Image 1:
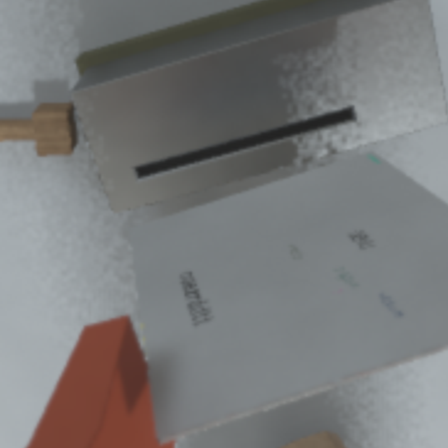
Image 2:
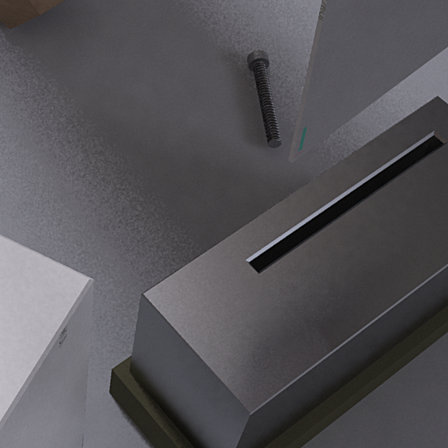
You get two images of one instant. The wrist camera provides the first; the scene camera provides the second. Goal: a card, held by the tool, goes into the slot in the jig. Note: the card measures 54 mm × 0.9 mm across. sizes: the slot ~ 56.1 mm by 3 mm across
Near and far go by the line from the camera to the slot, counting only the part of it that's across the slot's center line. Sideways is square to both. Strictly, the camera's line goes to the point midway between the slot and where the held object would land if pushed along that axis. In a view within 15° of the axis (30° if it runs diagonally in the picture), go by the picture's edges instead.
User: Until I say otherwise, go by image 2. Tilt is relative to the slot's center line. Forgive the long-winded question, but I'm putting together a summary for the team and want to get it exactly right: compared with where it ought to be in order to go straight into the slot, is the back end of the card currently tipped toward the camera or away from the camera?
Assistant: Toward

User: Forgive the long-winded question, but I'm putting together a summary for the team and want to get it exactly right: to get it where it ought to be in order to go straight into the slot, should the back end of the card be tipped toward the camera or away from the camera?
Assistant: Away

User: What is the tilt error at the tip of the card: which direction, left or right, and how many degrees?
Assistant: Right, 2.7°

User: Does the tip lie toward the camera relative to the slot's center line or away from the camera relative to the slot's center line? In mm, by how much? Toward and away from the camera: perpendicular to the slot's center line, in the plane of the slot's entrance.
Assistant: Away, 0.4 mm

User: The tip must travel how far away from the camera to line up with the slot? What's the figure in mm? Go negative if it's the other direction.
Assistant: -0.4

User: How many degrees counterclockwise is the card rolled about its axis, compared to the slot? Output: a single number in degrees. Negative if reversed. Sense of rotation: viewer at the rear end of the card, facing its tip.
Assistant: +0.4

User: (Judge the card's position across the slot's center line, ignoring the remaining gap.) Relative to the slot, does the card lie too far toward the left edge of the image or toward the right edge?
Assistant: It lies too far toward the left edge.

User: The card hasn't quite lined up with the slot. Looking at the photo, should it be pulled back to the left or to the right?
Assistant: It should be pulled back to the right.

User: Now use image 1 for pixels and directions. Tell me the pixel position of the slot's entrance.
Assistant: [243, 144]

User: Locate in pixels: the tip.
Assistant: [251, 191]

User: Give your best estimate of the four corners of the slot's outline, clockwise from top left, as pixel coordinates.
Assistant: [134, 168], [351, 108], [354, 119], [138, 179]

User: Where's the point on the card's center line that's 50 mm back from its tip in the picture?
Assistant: [304, 271]

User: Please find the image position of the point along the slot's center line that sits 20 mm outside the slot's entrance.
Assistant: [247, 165]

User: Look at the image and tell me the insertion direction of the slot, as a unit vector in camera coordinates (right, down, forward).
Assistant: [-0.03, -0.43, 0.90]

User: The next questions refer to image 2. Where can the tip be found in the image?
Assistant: [399, 80]

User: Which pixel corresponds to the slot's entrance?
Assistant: [350, 198]

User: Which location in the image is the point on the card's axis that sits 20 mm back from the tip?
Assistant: [424, 8]

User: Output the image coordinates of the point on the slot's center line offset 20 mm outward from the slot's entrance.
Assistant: [376, 141]

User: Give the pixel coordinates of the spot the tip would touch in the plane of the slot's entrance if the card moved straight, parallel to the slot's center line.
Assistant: [348, 196]

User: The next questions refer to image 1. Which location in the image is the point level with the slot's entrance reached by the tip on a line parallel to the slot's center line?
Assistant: [243, 147]
